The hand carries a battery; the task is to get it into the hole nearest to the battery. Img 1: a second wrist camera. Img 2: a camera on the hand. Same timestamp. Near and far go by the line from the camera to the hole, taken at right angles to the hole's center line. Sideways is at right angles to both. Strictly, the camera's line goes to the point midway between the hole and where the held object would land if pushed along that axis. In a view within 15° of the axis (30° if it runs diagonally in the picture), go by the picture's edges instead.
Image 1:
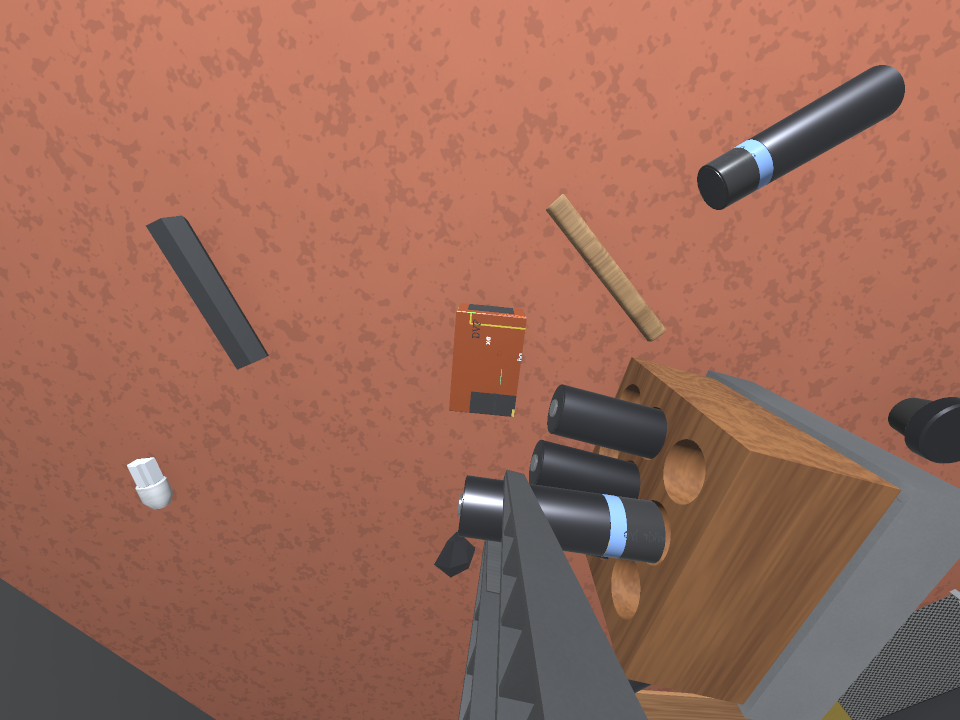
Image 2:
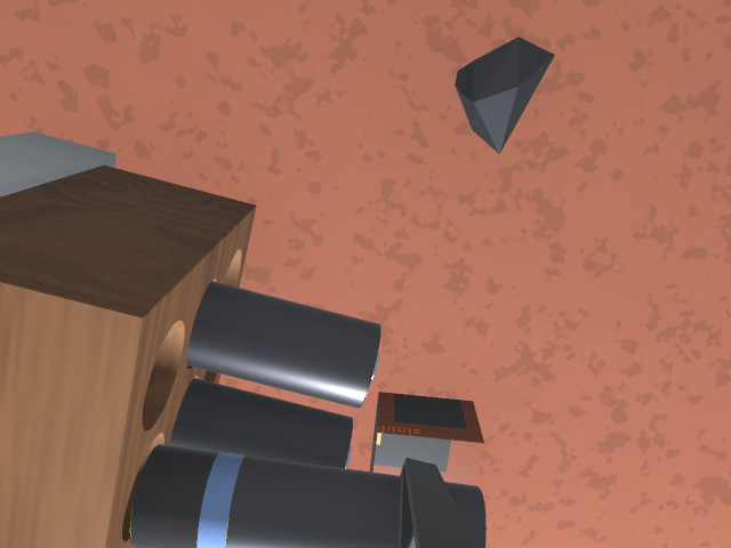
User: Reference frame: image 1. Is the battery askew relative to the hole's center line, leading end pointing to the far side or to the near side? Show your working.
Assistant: Leading end at (651, 531)
50 mm back along its center line: (516, 512)
If it were straight, that would be at (519, 499)
The difference has a component of 2.5 px to the far side
At about 0.63 px/mm, that's 2.5 / 0.63 = 4.0 mm
Its rear end leans asin(4.0 / 50) = 5° that way, so its leading end points to the near side
Final answer: Near side
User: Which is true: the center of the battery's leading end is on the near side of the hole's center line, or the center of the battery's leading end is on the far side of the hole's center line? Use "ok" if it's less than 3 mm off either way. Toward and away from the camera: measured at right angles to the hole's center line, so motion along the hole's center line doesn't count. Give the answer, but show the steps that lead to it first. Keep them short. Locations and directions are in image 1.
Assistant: Image 1: leading end at (651, 531), hole at (652, 531)
Image 2: leading end at (147, 495), hole at (144, 485)
Let g be the gap along the axis, d the offset away from image 1's camera, and s the offset downward in image 1
s ≈ -0.1 mm
In image 1 it looks 0.3 mm out along the axis: 0.86 g + 0.52 d = 0.3
In image 2 it looks 1.6 mm across the axis (down is positive): -0.97 d - 0.24 s = 1.6
Solving: g = 1.3 mm, d = -1.6 mm
Final answer: ok
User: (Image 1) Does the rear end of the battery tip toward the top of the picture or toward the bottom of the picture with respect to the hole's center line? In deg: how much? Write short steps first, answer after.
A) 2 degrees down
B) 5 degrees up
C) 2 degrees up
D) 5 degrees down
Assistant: Leading end at (651, 531)
50 mm back along its center line: (516, 512)
If it were straight, that would be at (519, 499)
The difference has a component of 13.9 px toward the bottom of the picture
At about 2.94 px/mm, that's 13.9 / 2.94 = 4.7 mm
Its rear end leans asin(4.7 / 50) = 5° that way, so its leading end points toward the top of the picture
Final answer: D
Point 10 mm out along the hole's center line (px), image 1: (626, 525)
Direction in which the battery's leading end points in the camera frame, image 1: [0.99, 0.14, 0.01]
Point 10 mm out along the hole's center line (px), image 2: (190, 496)
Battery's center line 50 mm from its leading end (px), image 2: (382, 525)
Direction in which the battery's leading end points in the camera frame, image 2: [-0.99, -0.14, -0.02]
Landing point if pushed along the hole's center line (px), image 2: (141, 493)
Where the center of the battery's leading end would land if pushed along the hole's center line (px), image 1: (654, 531)
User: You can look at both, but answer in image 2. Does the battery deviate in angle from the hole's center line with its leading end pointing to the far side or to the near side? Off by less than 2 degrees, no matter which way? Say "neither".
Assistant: Far side
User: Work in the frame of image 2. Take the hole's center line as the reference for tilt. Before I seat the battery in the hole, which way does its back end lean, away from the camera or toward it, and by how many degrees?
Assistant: Toward the camera, by 4 degrees.
